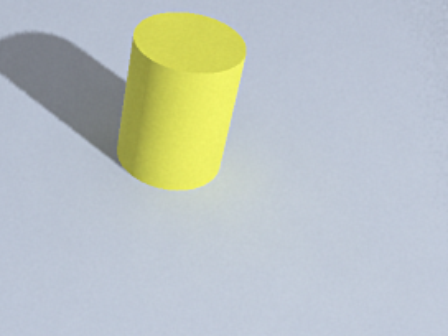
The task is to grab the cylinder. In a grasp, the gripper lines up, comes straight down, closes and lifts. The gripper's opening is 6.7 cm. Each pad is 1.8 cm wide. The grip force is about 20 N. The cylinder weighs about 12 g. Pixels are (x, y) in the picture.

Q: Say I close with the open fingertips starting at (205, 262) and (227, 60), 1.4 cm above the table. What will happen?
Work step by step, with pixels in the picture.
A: Way in: clear.
The fingers overlap it by 1.7 cm from their tips.
Width at the pads: 2.3 cm
Once gripped, the pads press on it about 10° from head-on.
Weight: about 12 g
Center of mass: (178, 100), 0.7 cm horizontally from the middle of where it's gripped
The pads can hold that.
Answer: It's held firmly, and lifts cleanly.
